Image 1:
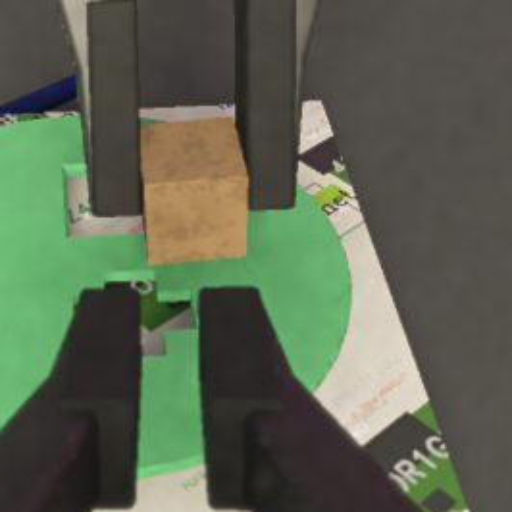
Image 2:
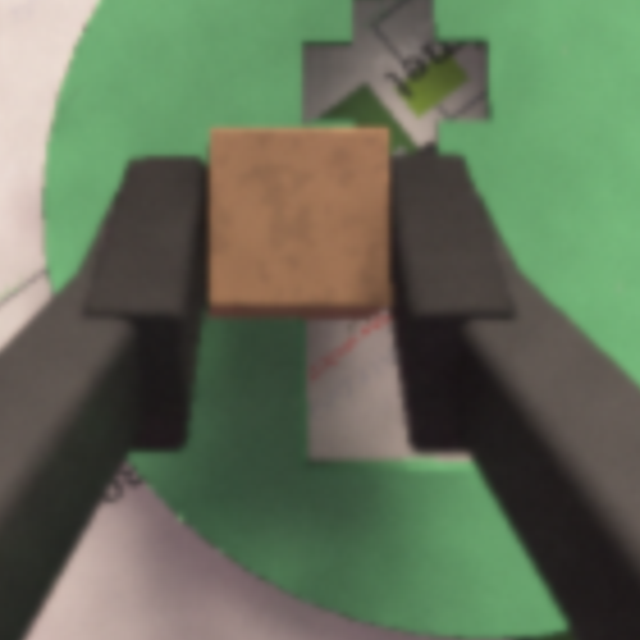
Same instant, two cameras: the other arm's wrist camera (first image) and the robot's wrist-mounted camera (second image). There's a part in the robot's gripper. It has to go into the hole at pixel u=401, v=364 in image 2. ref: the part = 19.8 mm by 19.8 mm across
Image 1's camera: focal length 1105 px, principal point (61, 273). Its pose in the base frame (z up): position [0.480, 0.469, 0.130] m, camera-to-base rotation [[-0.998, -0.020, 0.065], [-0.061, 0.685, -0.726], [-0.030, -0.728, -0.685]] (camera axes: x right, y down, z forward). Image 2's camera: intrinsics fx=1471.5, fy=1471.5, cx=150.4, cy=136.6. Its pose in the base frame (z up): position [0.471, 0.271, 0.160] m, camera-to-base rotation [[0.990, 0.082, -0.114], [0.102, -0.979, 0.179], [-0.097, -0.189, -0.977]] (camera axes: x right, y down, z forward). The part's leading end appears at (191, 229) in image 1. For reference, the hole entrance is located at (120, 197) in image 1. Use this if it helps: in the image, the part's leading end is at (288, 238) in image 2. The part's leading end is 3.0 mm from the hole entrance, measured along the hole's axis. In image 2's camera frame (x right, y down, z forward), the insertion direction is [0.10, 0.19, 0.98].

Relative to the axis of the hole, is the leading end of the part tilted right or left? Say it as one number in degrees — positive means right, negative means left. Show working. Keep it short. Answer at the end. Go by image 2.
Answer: Leading end at (288, 238)
20 mm back along its center line: (298, 217)
If it were straight, that would be at (287, 216)
The difference has a component of 11.6 px right
At about 9.04 px/mm, that's 11.6 / 9.04 = 1.3 mm
Its rear end leans asin(1.3 / 20) = 4° that way, so its leading end points left
Answer: -4
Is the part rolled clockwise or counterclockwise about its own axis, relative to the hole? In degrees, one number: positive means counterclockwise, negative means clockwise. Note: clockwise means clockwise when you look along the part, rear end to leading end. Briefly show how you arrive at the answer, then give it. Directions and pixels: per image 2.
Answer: Across its leading end, its midline runs from (208, 238) to (368, 239)
Matched to the hole, that would run from (208, 238) to (368, 239)
So it's rolled about 0°
Answer: 0
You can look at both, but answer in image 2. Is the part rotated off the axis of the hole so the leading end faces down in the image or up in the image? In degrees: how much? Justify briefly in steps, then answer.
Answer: Leading end at (288, 238)
20 mm back along its center line: (298, 217)
If it were straight, that would be at (287, 216)
The difference has a component of 0.4 px down in the image
At about 8.93 px/mm, that's 0.4 / 8.93 = 0.0 mm
Its rear end leans asin(0.0 / 20) = 0° that way
Answer: 0 degrees
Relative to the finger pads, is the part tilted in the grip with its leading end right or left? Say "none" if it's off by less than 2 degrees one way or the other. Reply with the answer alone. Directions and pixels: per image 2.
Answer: Left
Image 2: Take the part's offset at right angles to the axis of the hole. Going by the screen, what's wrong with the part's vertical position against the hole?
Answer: It's high
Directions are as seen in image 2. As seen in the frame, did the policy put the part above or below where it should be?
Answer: Above
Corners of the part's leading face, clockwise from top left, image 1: (140, 203), (231, 195), (245, 256), (148, 265)
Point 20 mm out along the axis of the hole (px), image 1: (121, 123)
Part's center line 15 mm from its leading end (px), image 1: (190, 173)
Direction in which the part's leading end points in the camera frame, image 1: [0.09, 0.72, 0.68]
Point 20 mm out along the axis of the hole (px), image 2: (414, 357)
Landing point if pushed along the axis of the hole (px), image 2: (288, 241)
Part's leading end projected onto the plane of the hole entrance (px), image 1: (190, 240)
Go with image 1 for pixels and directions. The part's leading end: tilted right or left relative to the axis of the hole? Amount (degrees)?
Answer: 4 degrees right
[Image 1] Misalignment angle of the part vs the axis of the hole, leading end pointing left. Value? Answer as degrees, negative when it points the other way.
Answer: -4
